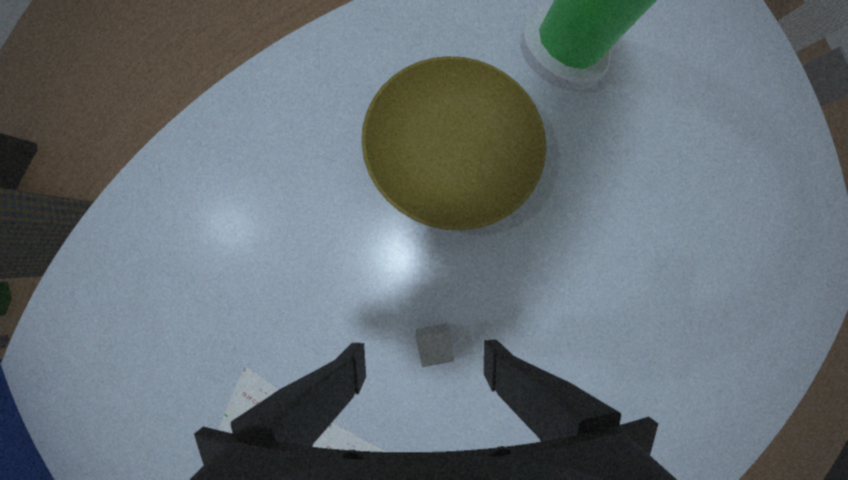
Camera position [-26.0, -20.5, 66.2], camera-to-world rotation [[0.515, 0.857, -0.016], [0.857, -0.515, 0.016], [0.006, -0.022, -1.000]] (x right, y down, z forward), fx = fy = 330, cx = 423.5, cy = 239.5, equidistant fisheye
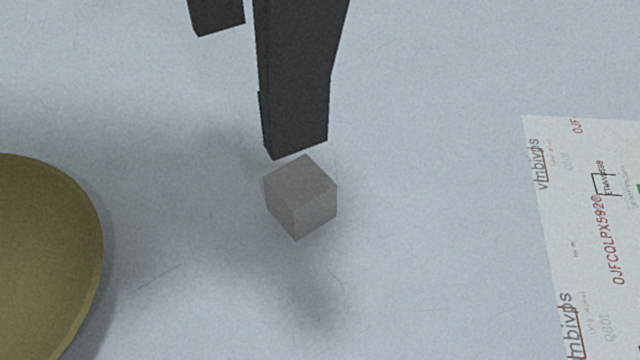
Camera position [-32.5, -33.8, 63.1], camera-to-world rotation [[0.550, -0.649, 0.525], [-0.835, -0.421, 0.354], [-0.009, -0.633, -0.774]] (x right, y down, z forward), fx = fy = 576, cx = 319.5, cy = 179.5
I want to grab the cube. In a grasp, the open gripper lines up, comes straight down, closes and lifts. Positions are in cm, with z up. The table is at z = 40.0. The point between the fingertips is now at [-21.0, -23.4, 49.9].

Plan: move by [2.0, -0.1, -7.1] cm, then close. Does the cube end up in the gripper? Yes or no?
No
